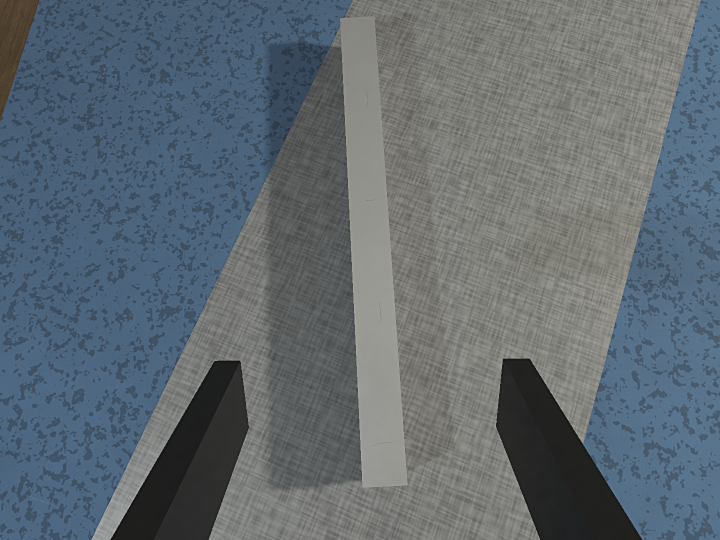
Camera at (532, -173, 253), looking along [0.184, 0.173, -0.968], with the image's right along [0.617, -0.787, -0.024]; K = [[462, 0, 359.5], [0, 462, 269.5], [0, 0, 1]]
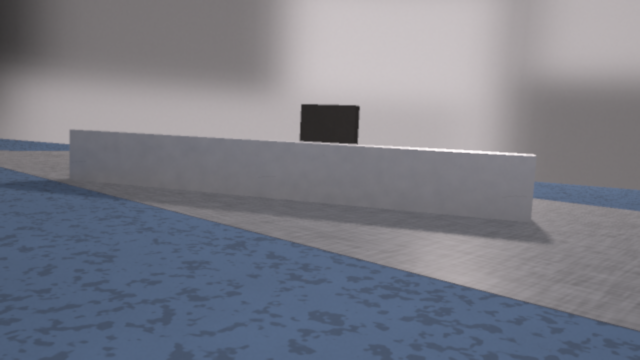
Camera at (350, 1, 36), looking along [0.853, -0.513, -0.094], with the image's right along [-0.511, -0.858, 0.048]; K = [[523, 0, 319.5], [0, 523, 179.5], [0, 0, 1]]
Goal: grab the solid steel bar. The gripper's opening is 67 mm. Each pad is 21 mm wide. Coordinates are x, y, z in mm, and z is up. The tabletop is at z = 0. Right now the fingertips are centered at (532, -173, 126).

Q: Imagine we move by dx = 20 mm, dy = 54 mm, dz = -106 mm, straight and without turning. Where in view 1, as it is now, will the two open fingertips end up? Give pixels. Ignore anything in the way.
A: (249, 293) and (378, 291)

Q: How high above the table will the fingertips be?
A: 19 mm

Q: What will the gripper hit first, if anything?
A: The solid steel bar

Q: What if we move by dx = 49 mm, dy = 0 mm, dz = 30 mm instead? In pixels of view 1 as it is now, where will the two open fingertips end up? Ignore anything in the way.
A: (357, 213) and (657, 209)

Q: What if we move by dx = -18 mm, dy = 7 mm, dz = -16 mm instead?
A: (200, 425) and (427, 424)

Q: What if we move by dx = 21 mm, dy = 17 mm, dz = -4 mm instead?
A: (254, 294) and (485, 292)

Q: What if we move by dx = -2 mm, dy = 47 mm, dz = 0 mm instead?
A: (116, 292) and (351, 289)

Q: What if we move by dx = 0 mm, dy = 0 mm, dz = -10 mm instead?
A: (255, 391) and (488, 389)

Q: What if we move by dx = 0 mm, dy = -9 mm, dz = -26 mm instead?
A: (288, 408) and (499, 407)

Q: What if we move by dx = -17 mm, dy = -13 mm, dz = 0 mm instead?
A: (239, 476) and (502, 476)

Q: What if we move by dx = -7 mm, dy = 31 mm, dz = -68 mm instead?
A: (222, 358) and (382, 357)
